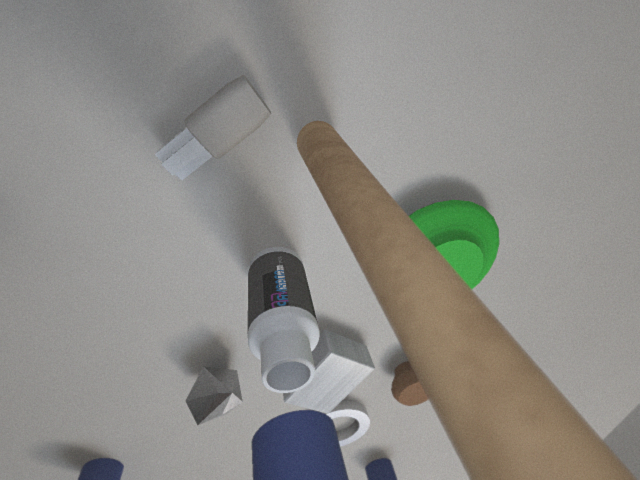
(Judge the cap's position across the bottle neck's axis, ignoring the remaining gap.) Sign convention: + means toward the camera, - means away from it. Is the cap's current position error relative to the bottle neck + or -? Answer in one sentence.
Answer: The error is -.

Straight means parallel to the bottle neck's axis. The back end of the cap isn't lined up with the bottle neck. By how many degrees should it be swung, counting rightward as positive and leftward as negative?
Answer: -2°
